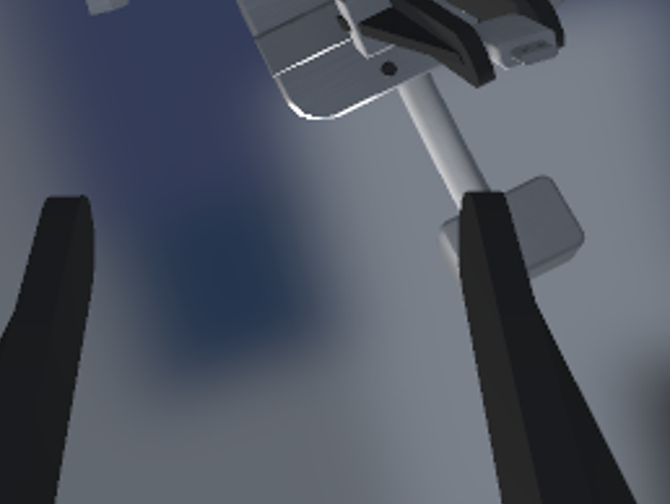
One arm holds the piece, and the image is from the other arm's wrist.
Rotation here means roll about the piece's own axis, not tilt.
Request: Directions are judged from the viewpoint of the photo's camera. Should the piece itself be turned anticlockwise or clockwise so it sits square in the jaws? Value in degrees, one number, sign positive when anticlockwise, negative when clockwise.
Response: +10
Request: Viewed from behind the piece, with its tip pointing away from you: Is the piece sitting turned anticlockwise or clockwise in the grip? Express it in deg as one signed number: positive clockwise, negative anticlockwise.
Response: -10
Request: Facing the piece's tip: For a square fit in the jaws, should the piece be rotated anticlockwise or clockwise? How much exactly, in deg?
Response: 10° anticlockwise
